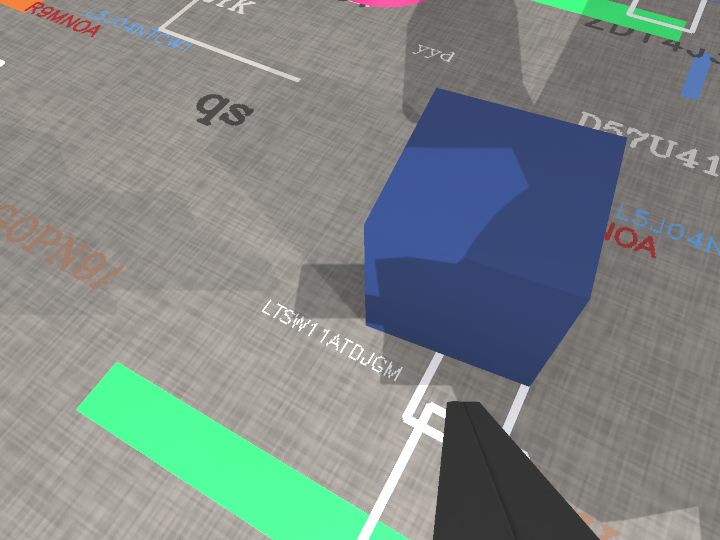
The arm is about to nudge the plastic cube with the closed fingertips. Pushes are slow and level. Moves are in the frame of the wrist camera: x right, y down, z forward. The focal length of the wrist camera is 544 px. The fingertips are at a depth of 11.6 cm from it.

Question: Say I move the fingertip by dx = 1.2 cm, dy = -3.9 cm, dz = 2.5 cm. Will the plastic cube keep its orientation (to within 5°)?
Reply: Yes.

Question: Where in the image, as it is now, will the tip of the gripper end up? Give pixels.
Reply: [489, 237]

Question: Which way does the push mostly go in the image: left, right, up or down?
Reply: up

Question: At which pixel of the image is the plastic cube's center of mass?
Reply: [483, 240]

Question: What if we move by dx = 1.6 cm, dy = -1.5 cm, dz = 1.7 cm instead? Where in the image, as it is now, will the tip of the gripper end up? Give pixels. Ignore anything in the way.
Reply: [515, 334]

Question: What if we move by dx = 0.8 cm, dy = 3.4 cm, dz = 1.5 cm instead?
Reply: [484, 539]

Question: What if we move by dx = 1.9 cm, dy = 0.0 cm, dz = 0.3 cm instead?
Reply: [544, 410]

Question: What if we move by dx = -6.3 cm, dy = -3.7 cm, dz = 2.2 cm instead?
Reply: [196, 245]
